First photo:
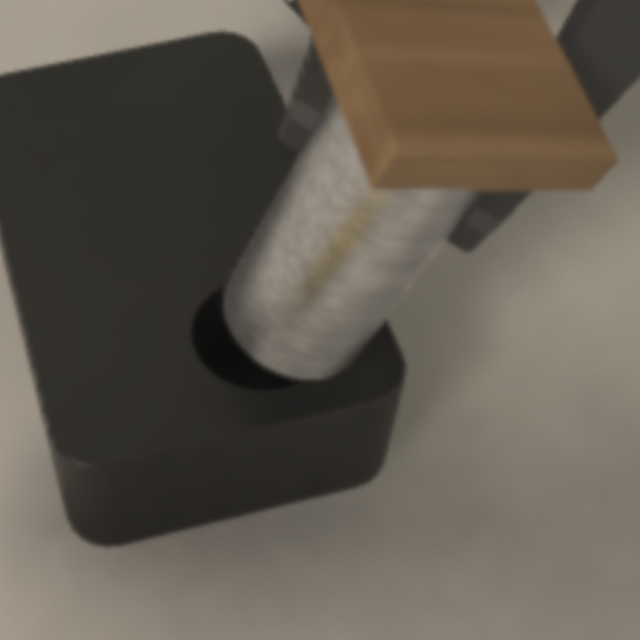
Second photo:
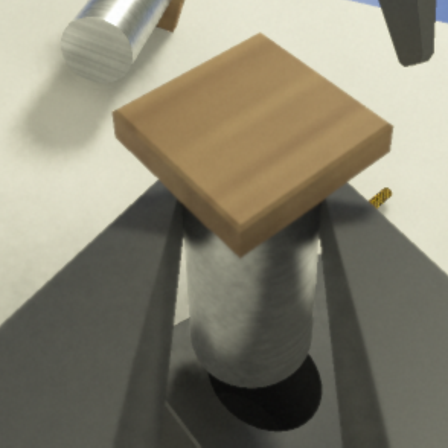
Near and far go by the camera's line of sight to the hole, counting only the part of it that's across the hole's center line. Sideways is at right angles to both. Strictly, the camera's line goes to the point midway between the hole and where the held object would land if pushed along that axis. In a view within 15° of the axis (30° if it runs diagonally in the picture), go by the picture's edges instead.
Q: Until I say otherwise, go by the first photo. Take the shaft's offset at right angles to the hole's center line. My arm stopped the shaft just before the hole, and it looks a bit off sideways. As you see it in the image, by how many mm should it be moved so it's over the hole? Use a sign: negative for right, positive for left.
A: +4 mm
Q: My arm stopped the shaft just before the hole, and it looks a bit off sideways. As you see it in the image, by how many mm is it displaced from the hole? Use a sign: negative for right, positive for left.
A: -4 mm
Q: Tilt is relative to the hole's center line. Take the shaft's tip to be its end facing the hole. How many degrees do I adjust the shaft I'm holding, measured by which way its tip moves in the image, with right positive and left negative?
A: 18°
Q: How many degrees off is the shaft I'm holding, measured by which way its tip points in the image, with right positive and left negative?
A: -18°
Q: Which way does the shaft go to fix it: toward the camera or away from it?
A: Away from the camera, 3 mm.
